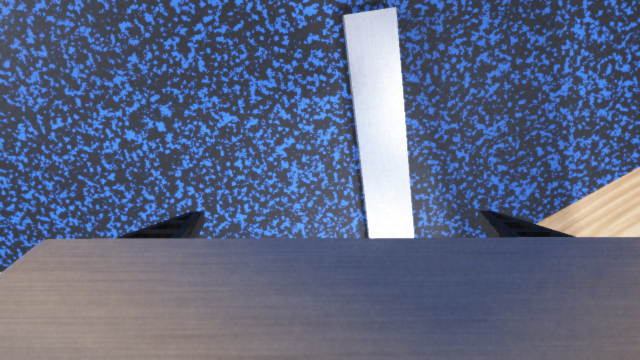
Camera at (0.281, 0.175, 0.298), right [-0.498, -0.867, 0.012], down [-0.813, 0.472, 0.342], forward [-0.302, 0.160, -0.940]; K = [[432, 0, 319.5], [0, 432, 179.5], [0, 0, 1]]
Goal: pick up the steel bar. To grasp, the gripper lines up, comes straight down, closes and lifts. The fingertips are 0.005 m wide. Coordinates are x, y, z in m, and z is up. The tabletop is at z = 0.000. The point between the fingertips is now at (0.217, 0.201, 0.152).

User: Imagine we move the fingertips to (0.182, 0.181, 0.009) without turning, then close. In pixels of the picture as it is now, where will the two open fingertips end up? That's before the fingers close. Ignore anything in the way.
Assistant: (305, 157) and (450, 157)

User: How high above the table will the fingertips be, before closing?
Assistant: 0.009 m

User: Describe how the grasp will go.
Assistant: It's held firmly, and lifts cleanly.

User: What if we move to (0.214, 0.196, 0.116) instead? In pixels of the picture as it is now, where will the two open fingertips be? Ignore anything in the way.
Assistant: (236, 183) and (462, 183)

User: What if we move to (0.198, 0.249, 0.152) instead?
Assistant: (133, 308) and (386, 307)

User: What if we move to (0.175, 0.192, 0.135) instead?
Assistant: (285, 268) and (518, 267)

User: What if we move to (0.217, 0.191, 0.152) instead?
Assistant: (227, 204) and (502, 204)

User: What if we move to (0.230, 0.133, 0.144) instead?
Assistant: (346, 91) and (632, 91)

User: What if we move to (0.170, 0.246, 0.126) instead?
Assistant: (197, 316) and (410, 315)

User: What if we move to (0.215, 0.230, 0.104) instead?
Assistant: (182, 206) and (390, 206)

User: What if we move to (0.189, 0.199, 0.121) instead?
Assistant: (259, 235) and (481, 235)
